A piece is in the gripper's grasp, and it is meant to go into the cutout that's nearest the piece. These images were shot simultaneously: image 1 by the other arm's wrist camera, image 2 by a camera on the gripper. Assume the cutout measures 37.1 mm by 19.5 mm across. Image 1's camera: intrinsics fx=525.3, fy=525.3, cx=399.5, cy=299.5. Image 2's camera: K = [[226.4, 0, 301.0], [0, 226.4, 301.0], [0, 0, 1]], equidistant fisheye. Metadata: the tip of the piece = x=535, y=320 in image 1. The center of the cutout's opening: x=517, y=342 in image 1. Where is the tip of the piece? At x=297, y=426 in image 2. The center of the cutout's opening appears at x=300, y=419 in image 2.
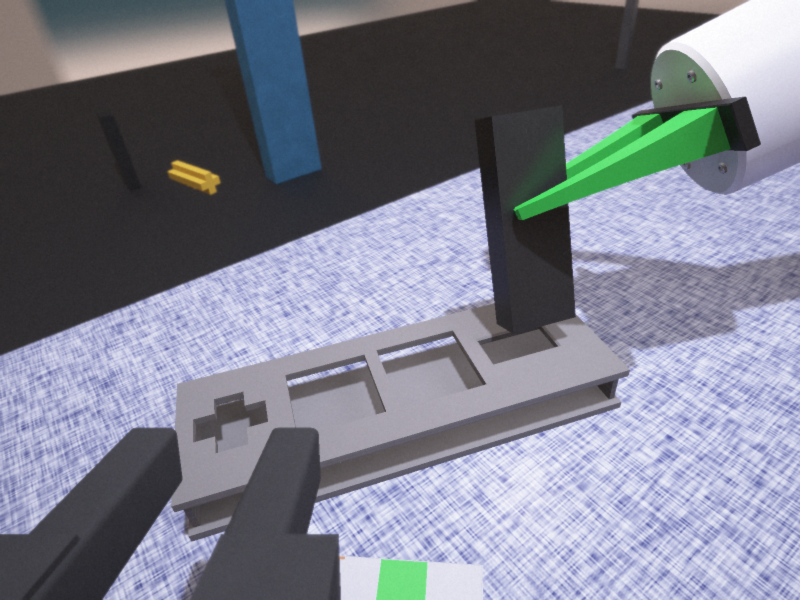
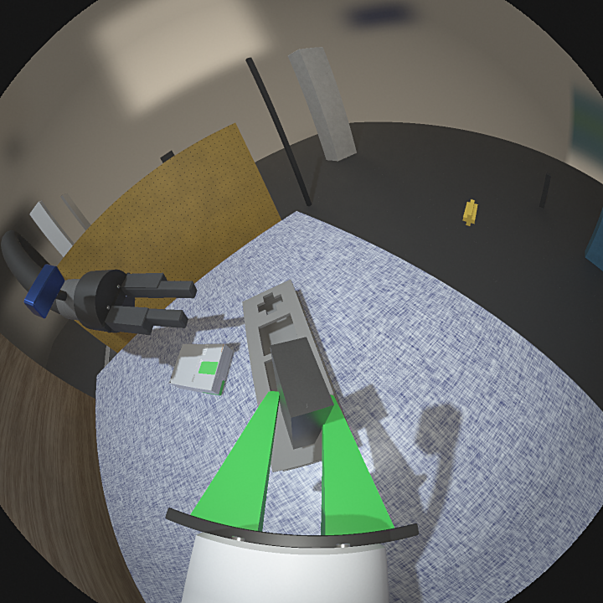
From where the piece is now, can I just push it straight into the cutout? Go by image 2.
Not yet. Swing the piece's tail end 13° toward the bottom of the picture and 16° away from the viewer, pivoting on its leading end. Turn it 2° clockwise, as seen from its tail end. Move the piece 7.2 mm toward the top of the picture and 5.5 mm away from the viewer. Then push it straight in.
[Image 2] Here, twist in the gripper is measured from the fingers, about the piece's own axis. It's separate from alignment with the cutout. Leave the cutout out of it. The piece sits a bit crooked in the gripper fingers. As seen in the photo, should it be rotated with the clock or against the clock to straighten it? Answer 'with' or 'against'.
with
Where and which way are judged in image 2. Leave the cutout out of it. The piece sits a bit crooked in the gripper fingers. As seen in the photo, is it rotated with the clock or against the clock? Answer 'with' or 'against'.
against
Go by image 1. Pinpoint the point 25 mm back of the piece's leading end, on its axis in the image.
x=531, y=274
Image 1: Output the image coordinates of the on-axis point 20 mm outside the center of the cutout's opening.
x=520, y=312
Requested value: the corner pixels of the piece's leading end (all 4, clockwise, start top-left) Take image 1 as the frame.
x=496, y=324, x=555, y=308, x=575, y=317, x=513, y=334
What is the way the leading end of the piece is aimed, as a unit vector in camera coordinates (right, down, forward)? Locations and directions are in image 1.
[0.15, 0.95, 0.28]
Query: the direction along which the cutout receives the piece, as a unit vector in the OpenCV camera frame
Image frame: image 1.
[0.07, 0.80, 0.60]
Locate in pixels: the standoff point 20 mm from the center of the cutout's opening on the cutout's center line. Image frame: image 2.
x=292, y=415
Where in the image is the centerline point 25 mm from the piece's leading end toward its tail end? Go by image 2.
x=297, y=419
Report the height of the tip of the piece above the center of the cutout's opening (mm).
12.5
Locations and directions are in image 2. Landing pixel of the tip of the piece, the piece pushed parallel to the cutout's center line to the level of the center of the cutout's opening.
x=302, y=428
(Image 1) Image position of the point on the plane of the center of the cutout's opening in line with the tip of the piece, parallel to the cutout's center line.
x=533, y=339
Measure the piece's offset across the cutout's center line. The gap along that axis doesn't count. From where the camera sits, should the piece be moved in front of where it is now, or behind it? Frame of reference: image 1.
in front
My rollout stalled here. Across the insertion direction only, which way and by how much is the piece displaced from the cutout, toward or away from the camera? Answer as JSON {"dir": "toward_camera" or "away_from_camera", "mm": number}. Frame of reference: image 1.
{"dir": "away_from_camera", "mm": 4.1}
